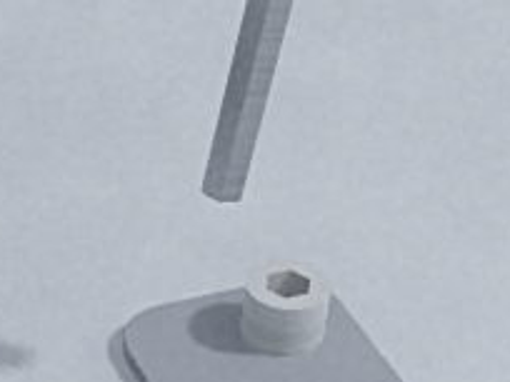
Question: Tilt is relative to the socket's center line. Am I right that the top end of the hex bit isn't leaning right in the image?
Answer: No
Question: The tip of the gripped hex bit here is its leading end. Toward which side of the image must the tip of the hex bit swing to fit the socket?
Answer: Right
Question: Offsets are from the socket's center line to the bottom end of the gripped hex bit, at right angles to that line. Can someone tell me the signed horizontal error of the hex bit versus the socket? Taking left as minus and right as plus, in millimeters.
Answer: -10.9 mm
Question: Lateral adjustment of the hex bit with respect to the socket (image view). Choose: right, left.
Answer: Right
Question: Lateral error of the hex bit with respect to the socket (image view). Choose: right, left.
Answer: Left
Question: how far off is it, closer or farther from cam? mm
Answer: closer, 7.8 mm
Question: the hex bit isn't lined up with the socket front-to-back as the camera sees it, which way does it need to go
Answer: back, away from the camera
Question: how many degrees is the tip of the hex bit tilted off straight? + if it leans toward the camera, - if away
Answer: +3°
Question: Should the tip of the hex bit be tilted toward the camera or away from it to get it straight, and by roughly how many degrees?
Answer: Away from the camera, 3°
